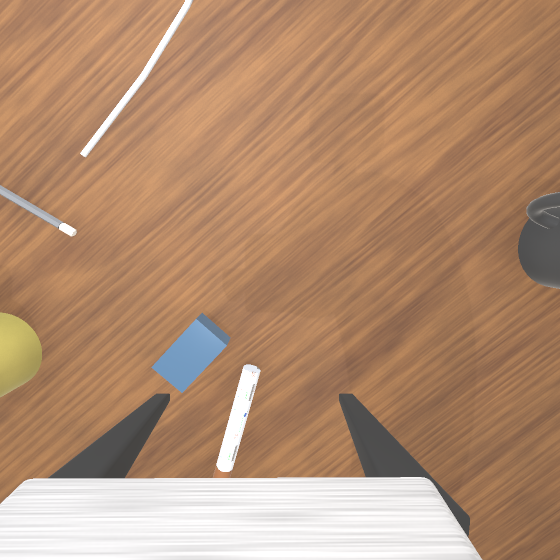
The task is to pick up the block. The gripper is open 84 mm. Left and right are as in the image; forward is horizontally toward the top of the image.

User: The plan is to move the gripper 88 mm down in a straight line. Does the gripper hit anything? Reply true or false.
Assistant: false
